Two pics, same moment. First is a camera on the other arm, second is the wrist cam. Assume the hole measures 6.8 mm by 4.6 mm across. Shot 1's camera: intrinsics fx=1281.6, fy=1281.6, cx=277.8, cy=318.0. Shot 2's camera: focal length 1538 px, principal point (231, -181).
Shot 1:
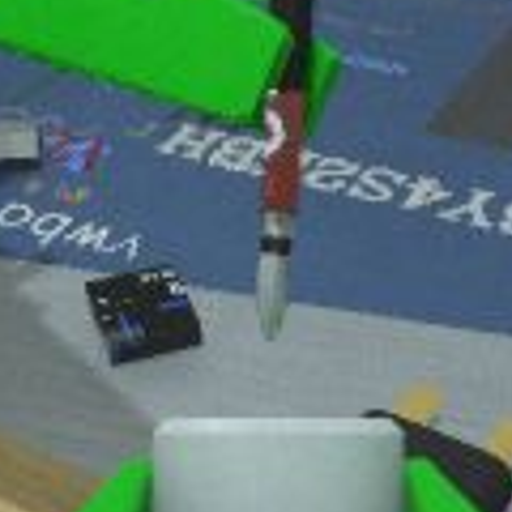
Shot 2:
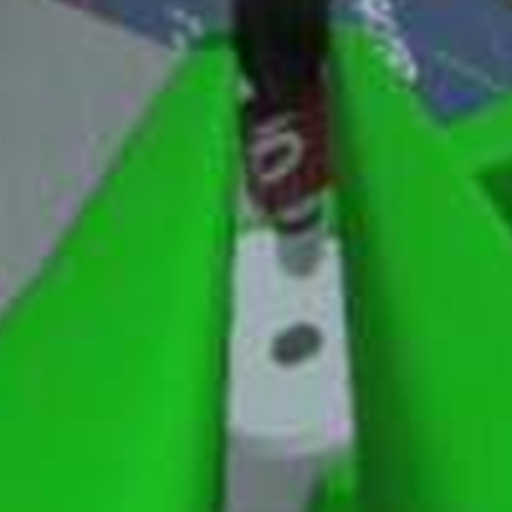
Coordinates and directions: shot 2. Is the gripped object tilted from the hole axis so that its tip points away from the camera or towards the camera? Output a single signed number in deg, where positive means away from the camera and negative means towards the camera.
-4

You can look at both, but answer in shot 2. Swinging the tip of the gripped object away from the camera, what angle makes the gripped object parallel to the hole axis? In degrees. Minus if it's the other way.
4

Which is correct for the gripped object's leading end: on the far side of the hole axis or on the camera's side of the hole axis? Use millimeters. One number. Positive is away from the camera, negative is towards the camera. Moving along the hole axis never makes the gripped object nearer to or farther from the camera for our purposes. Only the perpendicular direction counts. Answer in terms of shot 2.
3

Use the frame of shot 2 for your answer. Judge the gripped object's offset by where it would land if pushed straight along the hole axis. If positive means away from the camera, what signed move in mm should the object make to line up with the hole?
-3 mm

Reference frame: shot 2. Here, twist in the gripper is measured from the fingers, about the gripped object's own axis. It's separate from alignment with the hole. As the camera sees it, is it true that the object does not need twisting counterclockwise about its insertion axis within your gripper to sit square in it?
Yes

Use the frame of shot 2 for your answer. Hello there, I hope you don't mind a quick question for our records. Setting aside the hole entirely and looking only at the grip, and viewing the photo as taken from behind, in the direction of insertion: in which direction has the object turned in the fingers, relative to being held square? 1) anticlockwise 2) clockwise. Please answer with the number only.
1

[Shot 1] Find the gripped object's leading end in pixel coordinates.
(269, 338)

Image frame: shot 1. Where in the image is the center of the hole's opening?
(252, 419)

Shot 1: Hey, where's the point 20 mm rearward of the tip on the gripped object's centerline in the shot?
(280, 176)

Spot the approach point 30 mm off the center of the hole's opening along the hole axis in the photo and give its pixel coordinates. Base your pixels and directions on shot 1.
(253, 180)

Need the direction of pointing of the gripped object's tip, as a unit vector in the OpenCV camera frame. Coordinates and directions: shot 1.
[-0.07, 0.99, -0.08]

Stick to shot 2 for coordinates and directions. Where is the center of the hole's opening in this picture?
(296, 344)

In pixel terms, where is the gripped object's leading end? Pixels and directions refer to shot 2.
(303, 273)

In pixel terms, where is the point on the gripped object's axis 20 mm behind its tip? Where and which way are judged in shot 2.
(293, 156)

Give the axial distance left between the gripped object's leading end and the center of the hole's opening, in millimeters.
10

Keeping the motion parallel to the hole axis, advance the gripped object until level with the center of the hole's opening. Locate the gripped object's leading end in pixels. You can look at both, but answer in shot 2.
(306, 320)

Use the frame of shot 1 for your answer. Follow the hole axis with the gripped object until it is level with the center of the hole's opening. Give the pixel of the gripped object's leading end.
(269, 419)
